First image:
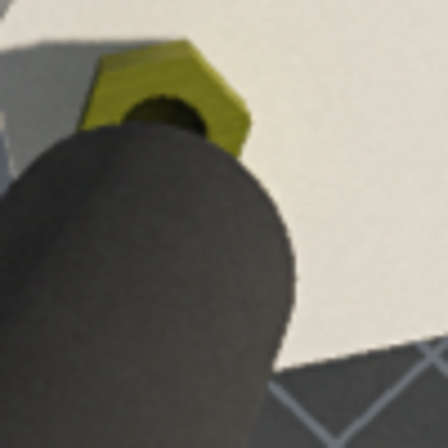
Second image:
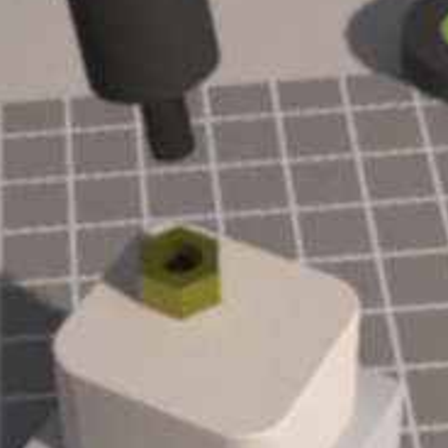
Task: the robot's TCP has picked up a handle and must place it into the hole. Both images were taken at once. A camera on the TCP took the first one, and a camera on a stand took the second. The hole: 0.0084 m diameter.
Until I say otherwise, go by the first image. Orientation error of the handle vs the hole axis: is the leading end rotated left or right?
right
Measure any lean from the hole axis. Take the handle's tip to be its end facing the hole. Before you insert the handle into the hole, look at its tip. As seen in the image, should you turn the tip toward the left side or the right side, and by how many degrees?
The left side, 12 degrees
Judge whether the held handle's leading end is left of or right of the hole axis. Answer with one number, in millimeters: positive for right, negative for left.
0.0
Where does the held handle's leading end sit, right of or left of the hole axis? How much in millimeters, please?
0.0 mm
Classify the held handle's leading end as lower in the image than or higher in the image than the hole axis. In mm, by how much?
higher, 0.1 mm
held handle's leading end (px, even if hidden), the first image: (176, 212)
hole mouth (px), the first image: (162, 140)
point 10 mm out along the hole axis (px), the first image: (167, 167)
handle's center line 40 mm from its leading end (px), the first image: (71, 392)
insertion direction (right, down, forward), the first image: [0.00, -0.34, 0.94]
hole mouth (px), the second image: (179, 256)
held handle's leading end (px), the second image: (173, 150)
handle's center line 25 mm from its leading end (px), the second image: (142, 20)
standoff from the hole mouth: 24.6 mm
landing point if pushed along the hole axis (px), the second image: (179, 256)
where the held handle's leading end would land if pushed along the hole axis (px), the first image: (162, 139)
